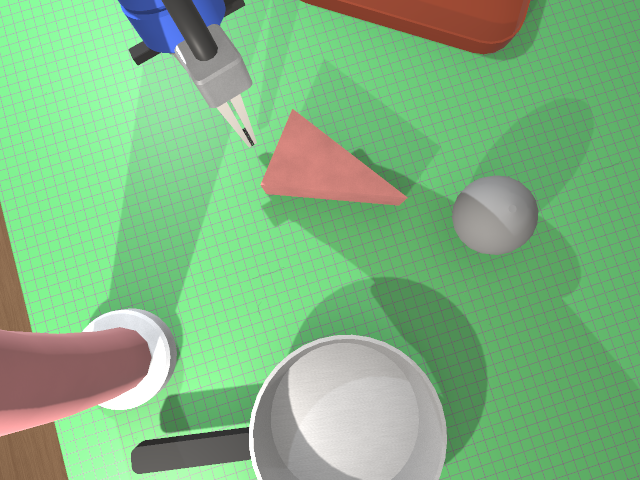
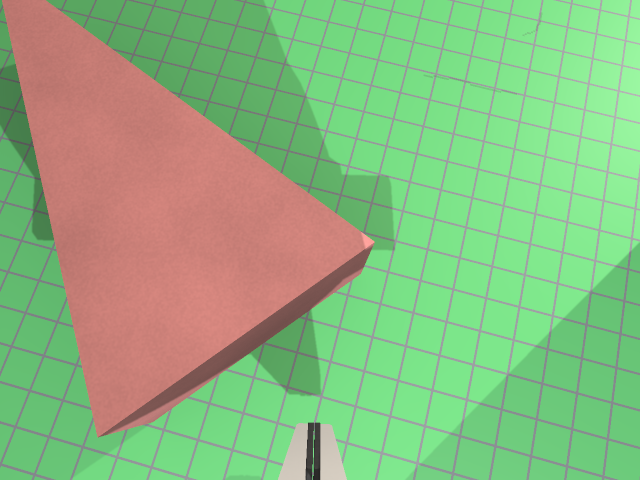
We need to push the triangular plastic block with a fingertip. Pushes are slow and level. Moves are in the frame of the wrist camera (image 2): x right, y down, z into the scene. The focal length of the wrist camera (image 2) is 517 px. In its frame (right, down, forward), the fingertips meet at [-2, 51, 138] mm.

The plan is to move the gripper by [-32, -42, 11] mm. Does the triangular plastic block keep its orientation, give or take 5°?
Yes
